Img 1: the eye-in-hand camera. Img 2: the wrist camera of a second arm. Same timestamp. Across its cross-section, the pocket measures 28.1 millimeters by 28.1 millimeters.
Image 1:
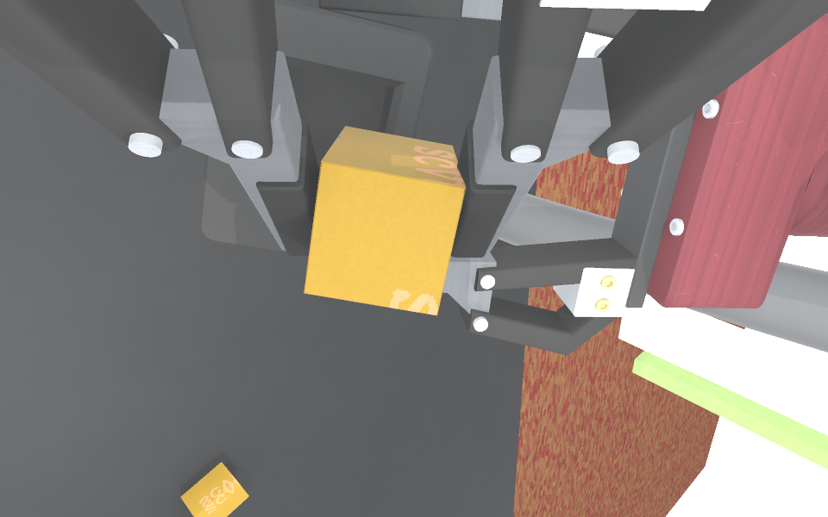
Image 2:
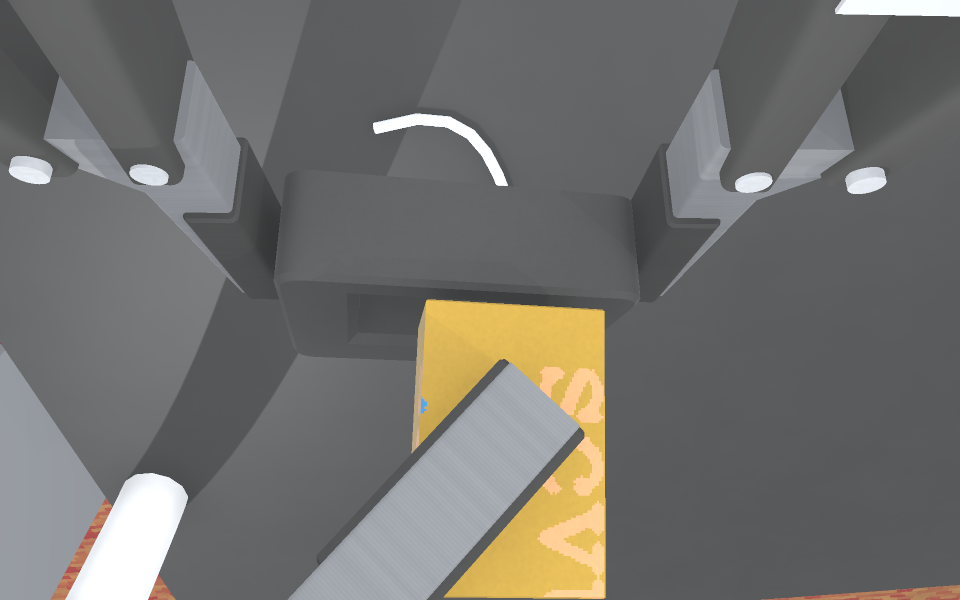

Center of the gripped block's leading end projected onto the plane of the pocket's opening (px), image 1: [388, 183]
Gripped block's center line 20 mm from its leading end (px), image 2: [498, 438]
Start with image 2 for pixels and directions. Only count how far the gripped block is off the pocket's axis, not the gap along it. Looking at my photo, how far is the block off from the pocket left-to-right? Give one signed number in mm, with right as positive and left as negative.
+13 mm
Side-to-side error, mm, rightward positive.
13 mm
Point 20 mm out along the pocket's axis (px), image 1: [330, 151]
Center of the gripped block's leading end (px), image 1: [390, 187]
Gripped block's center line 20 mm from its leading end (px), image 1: [386, 210]
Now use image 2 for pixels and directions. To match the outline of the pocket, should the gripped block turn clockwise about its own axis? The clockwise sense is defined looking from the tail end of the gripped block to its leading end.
Yes
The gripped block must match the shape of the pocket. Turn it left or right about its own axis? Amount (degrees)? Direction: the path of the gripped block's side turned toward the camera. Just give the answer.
Right, 3°
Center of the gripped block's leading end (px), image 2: [501, 318]
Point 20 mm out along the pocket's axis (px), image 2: [428, 429]
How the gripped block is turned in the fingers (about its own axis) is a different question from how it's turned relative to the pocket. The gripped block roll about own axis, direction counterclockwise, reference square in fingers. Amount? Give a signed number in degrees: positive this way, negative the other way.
-9
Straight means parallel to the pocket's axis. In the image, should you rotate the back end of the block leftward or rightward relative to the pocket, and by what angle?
Rightward, 2°
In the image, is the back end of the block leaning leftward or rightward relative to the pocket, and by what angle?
Leftward, 2°
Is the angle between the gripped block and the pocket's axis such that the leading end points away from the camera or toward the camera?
Toward
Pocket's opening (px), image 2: [431, 325]
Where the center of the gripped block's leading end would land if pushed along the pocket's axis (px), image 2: [501, 298]
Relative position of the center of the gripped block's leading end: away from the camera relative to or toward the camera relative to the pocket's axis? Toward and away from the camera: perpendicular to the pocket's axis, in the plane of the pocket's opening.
Toward
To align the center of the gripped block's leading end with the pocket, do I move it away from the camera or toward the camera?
Away
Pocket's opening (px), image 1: [329, 132]
